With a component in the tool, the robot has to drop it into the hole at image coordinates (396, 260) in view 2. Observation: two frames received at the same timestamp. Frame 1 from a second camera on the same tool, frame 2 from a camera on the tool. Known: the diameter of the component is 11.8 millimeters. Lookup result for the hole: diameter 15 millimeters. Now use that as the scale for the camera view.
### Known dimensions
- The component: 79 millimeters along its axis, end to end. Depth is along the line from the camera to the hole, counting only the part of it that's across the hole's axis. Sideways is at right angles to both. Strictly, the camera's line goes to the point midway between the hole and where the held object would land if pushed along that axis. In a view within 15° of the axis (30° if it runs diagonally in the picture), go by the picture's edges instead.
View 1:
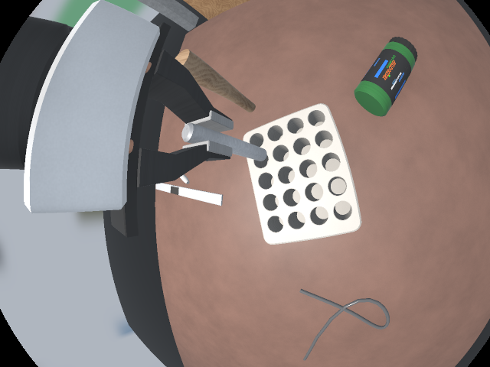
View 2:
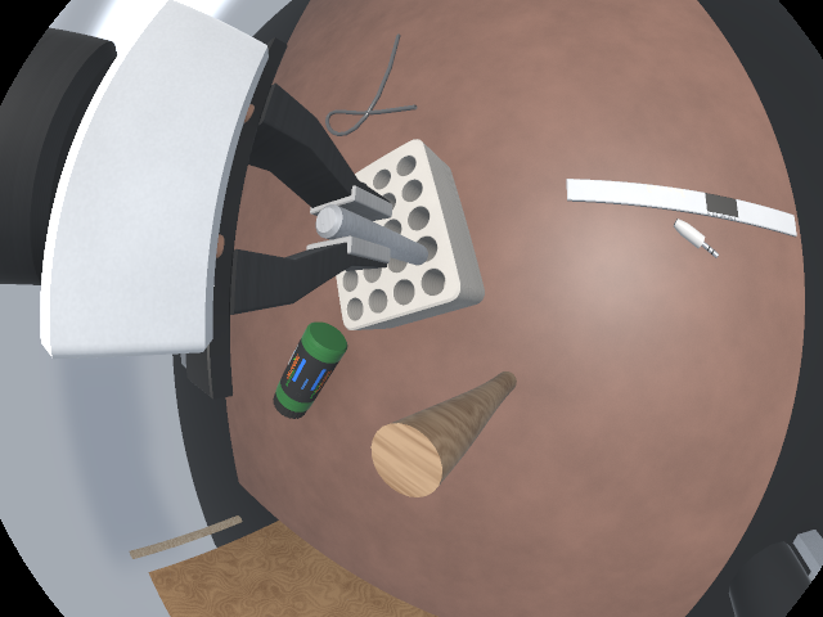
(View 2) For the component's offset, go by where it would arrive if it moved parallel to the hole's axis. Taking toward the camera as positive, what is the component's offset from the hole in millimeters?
15.3 mm
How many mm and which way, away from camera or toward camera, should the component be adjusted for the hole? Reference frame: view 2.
15.3 mm away from the camera.
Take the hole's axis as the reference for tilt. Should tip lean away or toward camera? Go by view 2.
toward
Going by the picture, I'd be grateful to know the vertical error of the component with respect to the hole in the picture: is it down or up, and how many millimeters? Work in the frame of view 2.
Up, 6.6 mm
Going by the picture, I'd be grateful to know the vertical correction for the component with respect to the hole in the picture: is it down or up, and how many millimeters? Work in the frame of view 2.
Down, 6.6 mm
